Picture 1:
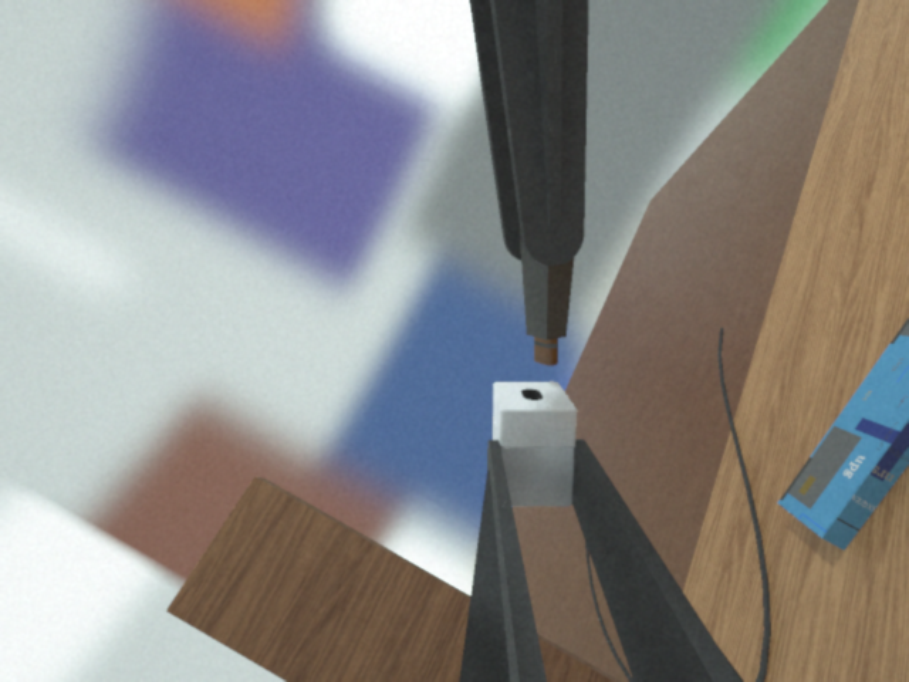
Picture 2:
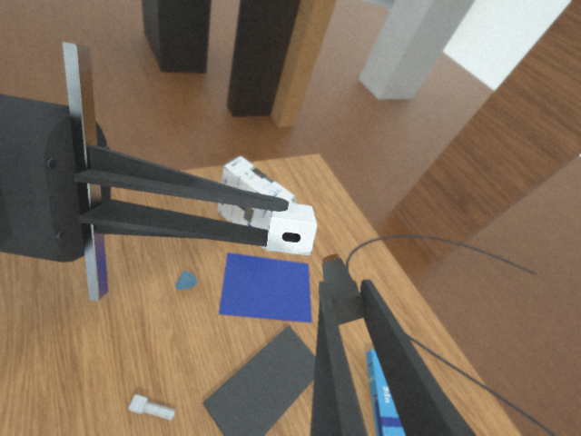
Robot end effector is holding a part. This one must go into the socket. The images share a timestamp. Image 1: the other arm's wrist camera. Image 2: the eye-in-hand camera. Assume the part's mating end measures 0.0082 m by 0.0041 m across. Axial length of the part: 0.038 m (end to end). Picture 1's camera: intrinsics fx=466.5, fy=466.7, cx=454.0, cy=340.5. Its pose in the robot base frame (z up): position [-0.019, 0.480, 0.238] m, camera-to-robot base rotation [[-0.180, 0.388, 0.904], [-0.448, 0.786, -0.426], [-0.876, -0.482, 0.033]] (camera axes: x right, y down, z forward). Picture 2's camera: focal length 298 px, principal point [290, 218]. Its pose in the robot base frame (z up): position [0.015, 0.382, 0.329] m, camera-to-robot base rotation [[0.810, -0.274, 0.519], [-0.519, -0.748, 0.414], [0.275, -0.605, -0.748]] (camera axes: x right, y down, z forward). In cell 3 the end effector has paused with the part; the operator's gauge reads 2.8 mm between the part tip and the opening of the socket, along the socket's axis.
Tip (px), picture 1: [545, 362]
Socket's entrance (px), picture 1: [531, 394]
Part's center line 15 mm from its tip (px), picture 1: [546, 310]
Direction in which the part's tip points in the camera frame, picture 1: [0.03, 0.98, 0.21]
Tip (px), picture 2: [330, 258]
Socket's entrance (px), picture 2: [291, 237]
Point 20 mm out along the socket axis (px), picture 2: [292, 258]
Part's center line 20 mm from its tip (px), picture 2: [338, 282]
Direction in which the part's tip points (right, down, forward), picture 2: [-0.03, -0.36, 0.93]
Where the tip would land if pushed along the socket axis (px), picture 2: [330, 255]
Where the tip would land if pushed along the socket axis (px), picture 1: [545, 371]
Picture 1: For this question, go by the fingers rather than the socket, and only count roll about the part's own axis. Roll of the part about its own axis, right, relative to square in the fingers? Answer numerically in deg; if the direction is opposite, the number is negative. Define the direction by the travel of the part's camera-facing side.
17.4
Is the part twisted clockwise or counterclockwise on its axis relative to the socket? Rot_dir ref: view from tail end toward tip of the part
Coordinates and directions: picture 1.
Counterclockwise
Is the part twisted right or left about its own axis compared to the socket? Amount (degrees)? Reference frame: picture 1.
Right, 28.9°
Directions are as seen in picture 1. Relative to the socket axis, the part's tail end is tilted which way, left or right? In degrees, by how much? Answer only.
Left, 1.0°
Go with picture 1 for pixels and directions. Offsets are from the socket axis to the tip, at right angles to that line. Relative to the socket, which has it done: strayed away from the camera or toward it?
away
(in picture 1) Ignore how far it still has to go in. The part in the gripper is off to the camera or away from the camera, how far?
Away from the camera, 20.9 mm.
